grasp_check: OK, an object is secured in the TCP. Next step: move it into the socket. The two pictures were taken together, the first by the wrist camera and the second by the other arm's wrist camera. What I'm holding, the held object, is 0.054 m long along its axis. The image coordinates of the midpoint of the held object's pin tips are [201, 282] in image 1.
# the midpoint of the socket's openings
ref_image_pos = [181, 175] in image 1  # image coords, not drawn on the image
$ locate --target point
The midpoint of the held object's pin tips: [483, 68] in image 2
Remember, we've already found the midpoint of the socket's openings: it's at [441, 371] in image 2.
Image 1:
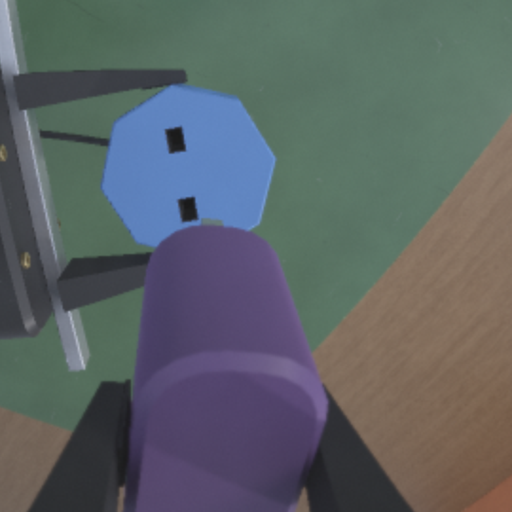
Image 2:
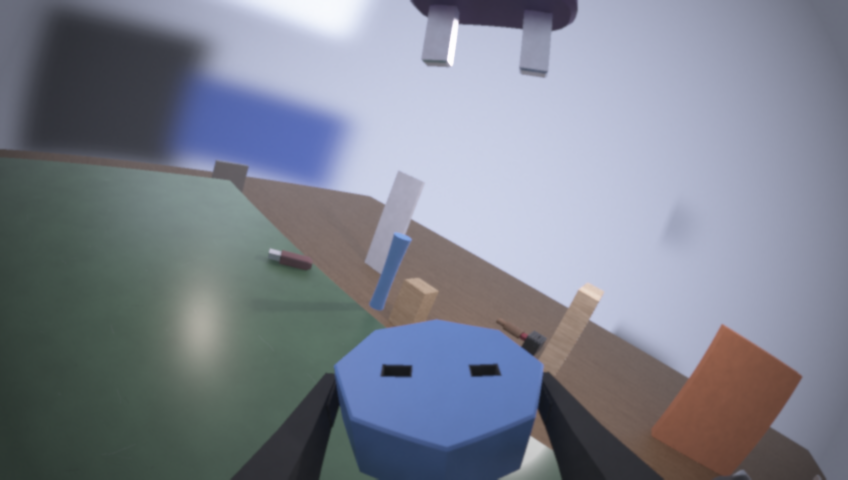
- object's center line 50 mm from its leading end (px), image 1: [217, 461]
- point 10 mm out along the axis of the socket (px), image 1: [180, 182]
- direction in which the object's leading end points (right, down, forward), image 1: [-0.03, -0.22, 0.97]
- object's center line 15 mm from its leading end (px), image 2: [490, 11]
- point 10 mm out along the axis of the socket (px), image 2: [442, 337]
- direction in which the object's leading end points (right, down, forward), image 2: [-0.14, 0.97, 0.21]
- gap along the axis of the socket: 71.4 mm
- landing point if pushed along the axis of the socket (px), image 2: [471, 359]
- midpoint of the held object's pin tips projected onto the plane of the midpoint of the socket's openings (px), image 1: [202, 198]
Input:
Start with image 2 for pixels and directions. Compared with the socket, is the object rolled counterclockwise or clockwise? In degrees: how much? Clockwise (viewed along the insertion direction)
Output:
clockwise, 17 deg
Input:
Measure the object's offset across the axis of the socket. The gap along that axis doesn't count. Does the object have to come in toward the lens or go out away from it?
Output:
in
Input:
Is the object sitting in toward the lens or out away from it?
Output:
out
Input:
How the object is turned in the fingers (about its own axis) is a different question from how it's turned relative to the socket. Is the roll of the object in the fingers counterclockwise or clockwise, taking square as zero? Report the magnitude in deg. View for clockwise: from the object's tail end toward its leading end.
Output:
clockwise, 6 deg
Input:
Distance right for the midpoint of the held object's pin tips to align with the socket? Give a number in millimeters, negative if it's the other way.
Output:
-7.6
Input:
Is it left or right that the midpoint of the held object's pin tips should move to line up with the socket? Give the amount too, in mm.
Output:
left, 7.6 mm
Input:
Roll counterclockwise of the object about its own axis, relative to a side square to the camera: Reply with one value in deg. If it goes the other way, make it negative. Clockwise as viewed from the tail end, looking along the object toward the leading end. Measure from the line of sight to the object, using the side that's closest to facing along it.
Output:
-9
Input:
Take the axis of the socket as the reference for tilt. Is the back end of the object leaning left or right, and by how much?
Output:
Right, 7°
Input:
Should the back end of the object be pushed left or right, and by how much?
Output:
Left, 7°
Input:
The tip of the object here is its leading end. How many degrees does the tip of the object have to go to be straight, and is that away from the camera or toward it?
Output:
2°, away from the camera
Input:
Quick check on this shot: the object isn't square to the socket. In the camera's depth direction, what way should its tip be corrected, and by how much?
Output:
Away from the camera, 2°
